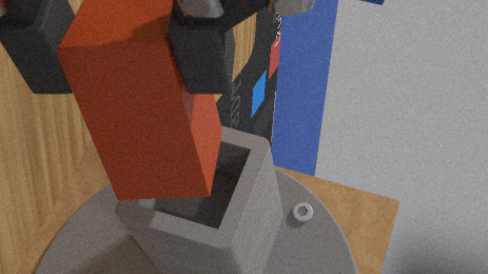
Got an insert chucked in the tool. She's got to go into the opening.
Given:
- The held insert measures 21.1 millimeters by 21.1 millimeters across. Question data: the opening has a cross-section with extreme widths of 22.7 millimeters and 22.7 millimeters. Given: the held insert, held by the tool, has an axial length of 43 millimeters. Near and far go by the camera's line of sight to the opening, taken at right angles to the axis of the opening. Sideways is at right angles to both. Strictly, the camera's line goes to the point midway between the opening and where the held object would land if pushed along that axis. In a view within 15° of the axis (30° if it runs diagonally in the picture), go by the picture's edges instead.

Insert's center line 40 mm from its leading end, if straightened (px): [127, 74]
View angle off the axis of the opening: 27 deg
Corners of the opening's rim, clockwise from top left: [171, 127], [251, 149], [218, 229], [134, 203]

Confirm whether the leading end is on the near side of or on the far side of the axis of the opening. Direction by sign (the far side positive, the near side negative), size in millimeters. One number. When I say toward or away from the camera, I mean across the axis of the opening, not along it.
-1

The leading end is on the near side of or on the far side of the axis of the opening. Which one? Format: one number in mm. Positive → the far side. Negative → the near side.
-1

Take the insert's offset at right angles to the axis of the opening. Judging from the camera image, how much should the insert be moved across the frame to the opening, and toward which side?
4 mm toward the right
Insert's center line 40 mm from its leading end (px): [128, 27]

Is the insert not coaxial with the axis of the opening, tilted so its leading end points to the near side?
Yes
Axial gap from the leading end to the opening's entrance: 13 mm
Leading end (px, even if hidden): [172, 165]

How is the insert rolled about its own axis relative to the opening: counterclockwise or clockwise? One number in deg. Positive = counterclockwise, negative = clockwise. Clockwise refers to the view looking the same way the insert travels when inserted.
17

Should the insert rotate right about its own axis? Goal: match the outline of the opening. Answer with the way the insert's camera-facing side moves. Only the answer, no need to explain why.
No
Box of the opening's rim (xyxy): [134, 127, 251, 229]

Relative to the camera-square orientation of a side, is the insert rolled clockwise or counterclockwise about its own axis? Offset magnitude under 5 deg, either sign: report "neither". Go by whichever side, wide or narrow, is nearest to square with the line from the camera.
Clockwise
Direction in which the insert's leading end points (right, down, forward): [0.07, 0.77, 0.64]
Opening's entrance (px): [194, 176]
